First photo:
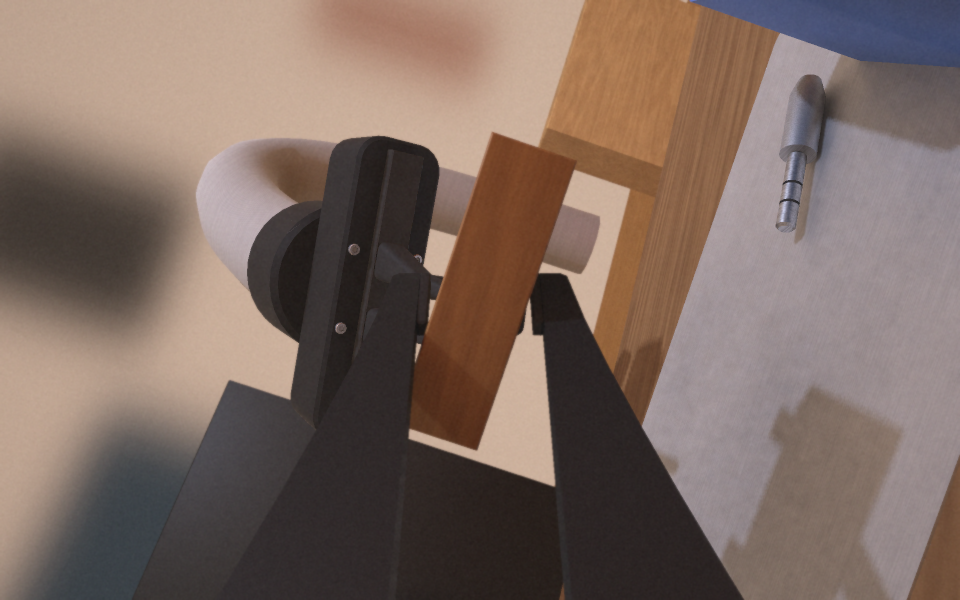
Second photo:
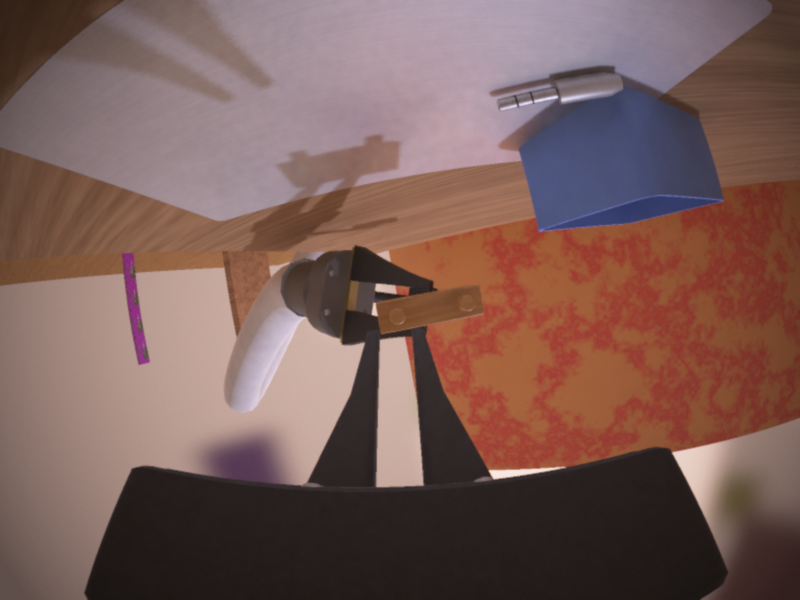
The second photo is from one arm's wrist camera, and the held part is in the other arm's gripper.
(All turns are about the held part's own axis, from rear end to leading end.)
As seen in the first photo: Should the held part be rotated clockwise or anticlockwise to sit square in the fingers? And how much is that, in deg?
19 degrees anticlockwise
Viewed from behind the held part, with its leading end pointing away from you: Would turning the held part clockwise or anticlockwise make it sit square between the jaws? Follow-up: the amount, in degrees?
19 degrees anticlockwise
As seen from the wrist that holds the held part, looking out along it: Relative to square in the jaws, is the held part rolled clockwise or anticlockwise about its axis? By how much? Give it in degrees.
19 degrees clockwise
